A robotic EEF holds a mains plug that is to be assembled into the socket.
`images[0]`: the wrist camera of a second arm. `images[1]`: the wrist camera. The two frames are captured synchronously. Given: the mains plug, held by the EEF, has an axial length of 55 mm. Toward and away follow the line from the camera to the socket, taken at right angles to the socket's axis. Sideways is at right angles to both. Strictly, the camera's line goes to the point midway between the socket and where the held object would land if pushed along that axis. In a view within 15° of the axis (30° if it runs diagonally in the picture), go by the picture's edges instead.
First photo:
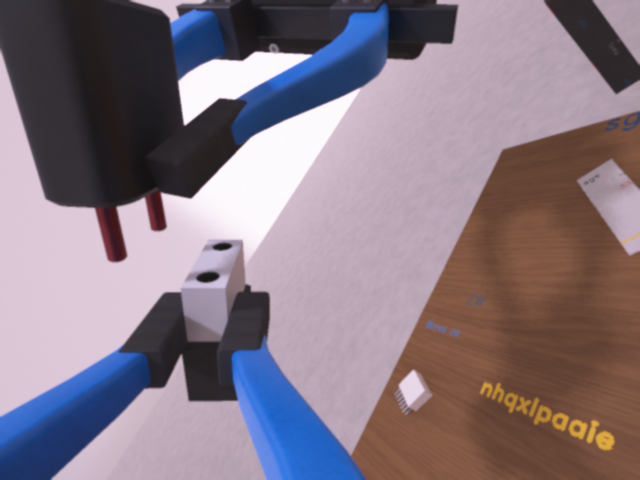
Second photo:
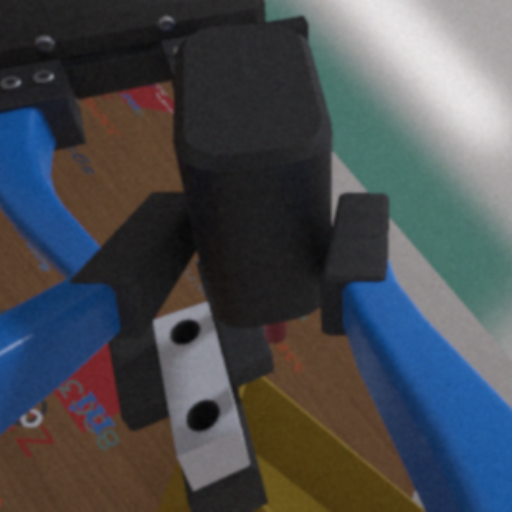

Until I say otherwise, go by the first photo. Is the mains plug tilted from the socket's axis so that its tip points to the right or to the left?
Right
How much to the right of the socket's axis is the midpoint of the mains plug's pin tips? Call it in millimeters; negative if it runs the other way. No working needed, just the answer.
-18.6
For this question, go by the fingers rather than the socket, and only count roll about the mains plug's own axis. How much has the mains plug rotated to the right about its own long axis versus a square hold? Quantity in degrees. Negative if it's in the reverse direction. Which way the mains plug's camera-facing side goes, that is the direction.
+14.8
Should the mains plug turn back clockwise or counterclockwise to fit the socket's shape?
counterclockwise
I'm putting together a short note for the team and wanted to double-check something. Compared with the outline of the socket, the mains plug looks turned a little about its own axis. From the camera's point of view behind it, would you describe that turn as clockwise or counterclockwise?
Clockwise
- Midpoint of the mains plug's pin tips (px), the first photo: [140, 243]
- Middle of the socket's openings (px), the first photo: [215, 260]
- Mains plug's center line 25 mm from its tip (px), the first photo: [120, 147]
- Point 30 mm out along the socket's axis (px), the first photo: [206, 156]
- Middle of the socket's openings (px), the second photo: [193, 371]
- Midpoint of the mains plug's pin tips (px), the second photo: [271, 295]
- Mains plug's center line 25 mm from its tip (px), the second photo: [262, 213]
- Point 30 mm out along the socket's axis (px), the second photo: [161, 281]
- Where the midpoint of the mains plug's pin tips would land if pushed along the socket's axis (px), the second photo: [274, 316]
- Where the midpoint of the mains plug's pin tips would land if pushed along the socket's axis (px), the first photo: [145, 269]
